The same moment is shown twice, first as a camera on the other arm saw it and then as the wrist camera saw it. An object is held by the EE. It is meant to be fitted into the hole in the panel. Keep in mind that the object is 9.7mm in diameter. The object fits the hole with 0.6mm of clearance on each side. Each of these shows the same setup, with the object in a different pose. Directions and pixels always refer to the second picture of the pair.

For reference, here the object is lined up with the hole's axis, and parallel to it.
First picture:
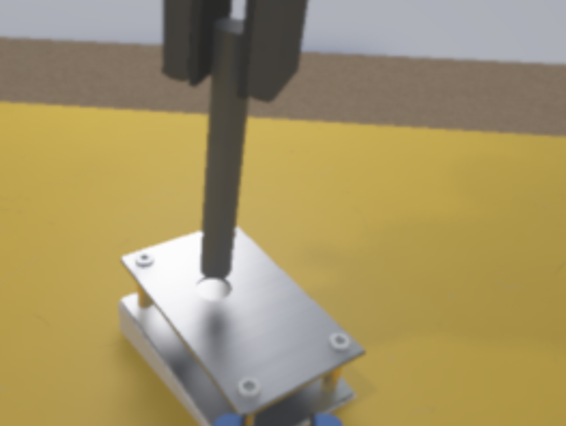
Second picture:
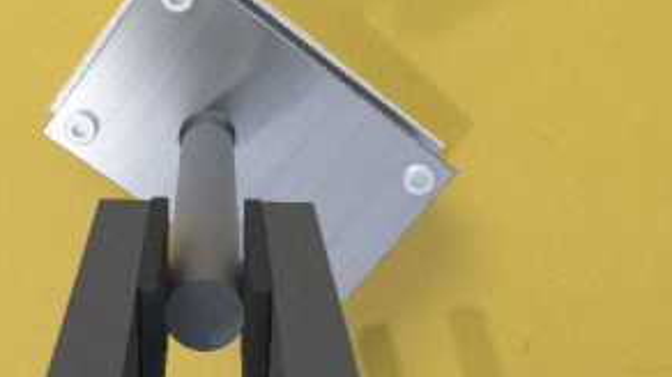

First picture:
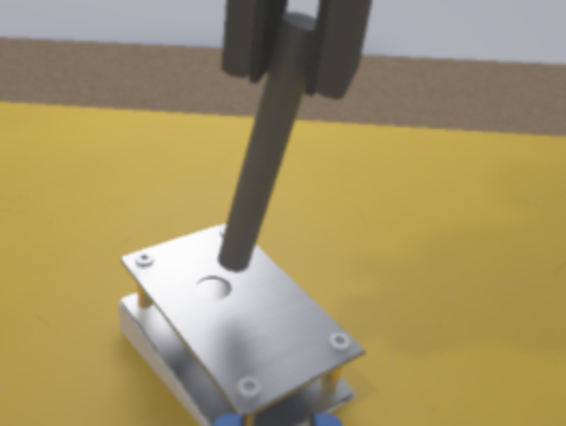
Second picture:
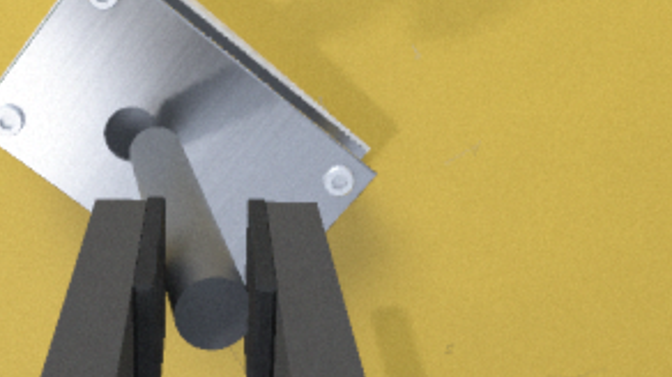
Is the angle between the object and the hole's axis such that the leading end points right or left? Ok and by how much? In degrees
8 degrees left

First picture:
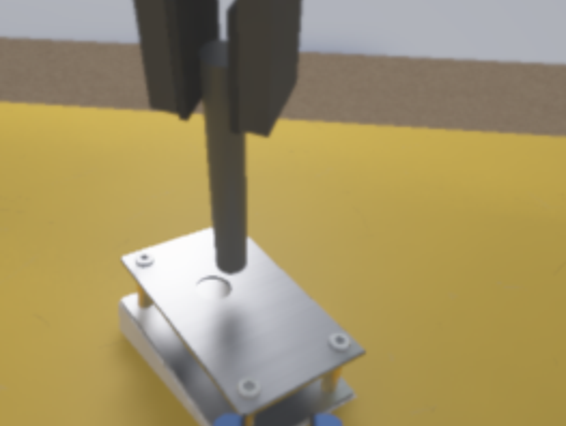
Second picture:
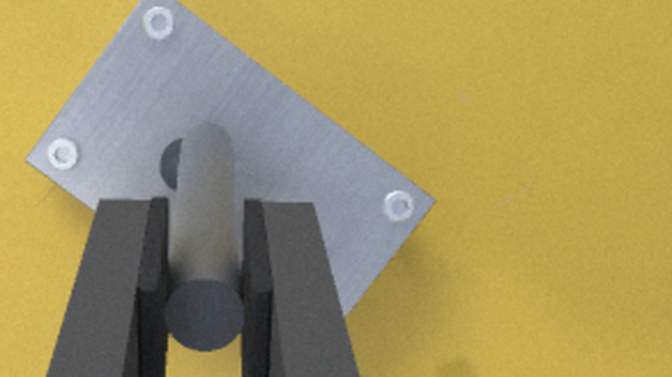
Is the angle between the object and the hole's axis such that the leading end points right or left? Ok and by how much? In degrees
1 degree right

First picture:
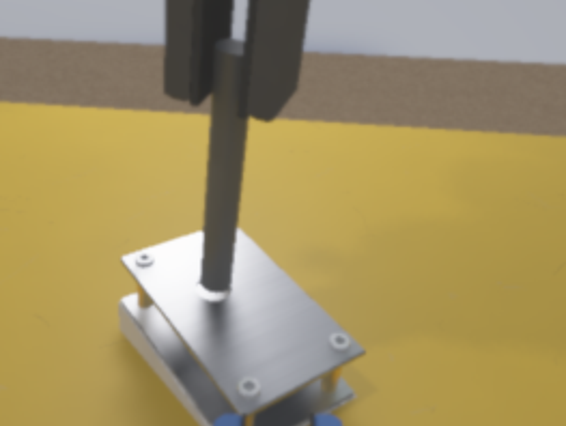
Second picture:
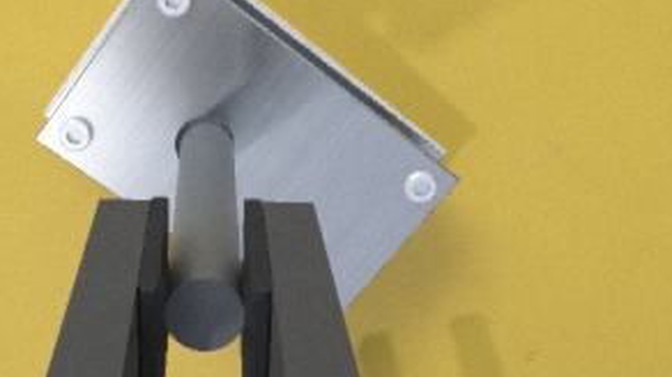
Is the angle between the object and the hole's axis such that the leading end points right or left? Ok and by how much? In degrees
0 degrees

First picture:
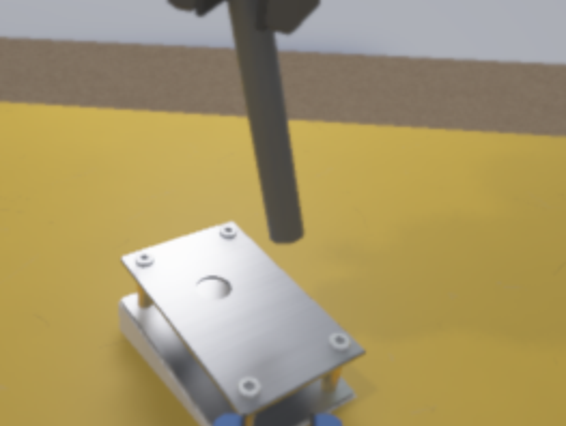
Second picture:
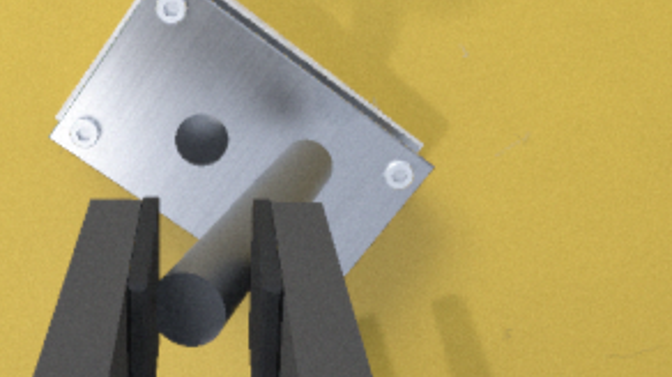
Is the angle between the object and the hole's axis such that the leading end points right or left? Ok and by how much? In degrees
16 degrees right

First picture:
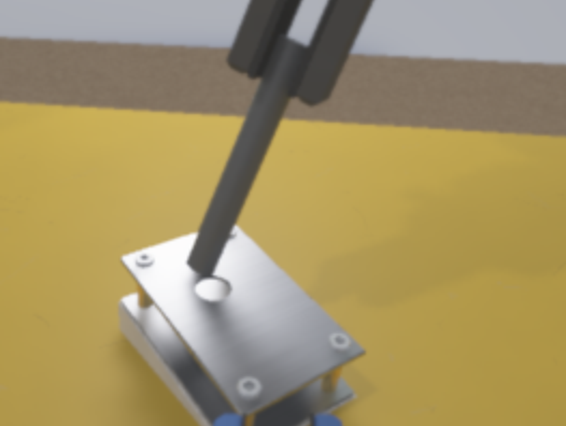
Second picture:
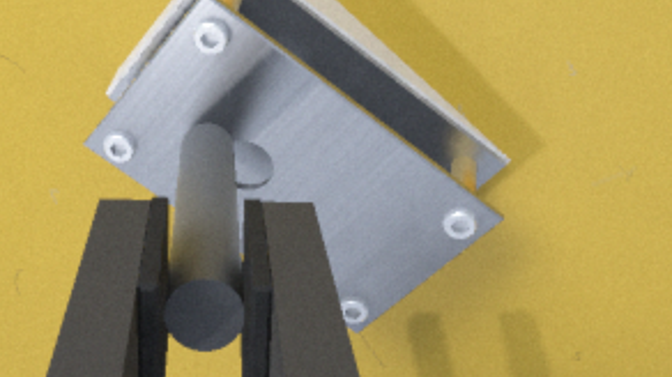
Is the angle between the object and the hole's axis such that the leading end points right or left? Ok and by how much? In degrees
6 degrees left
